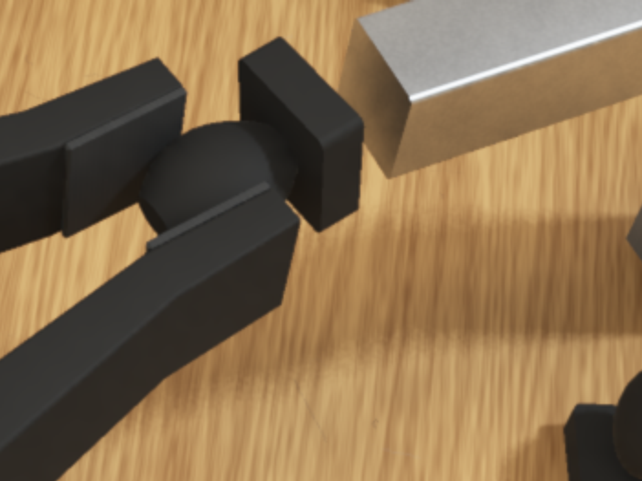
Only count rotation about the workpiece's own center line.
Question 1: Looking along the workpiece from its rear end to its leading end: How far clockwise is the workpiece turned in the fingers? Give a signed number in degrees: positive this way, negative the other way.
-3
